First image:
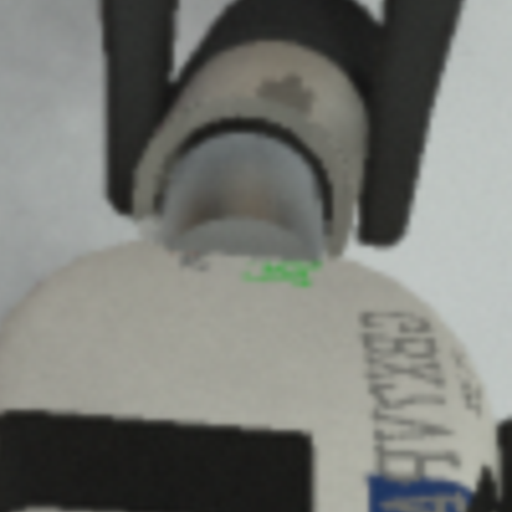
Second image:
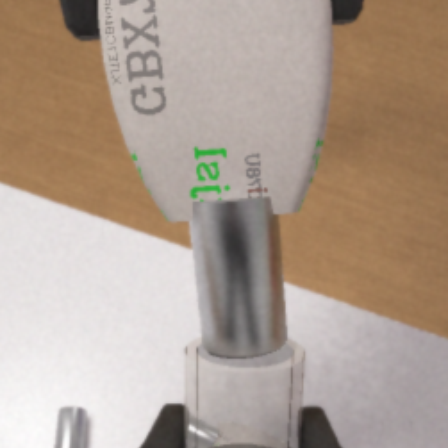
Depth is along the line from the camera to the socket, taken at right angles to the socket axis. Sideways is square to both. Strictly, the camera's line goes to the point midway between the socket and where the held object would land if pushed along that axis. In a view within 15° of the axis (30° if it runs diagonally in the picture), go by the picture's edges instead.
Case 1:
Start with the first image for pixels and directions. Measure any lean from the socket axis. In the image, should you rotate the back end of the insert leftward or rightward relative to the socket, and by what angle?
Leftward, 6°
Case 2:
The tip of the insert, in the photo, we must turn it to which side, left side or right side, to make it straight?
right
